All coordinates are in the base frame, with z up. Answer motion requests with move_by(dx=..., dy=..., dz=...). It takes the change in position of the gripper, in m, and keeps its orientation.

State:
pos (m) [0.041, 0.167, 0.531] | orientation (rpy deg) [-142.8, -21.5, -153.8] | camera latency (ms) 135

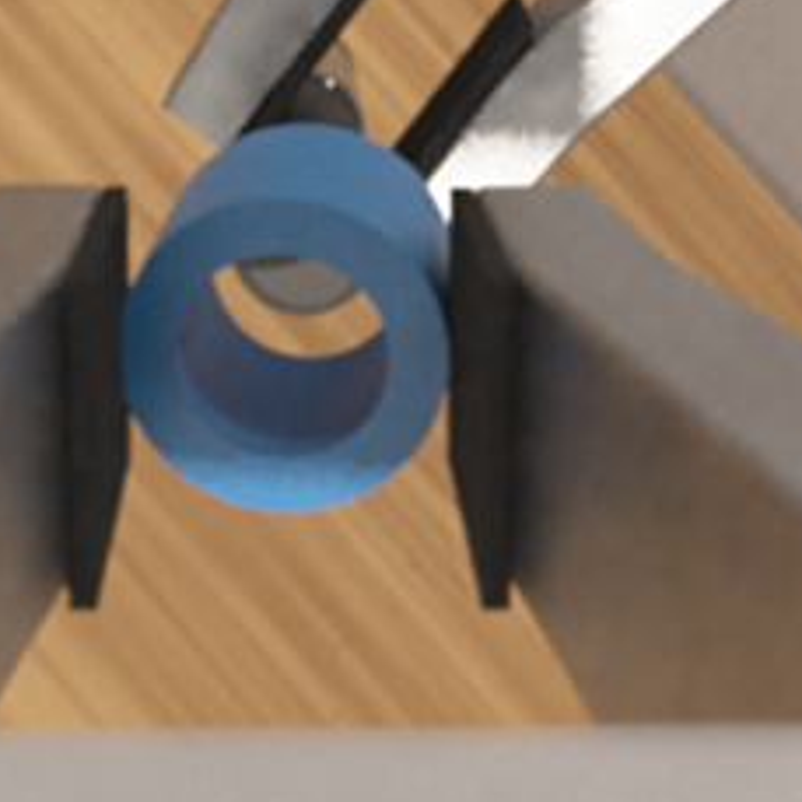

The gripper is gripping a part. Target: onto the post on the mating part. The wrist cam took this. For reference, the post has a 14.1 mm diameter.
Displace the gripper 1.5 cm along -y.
move_by(dx=0.000, dy=-0.015, dz=0.000)
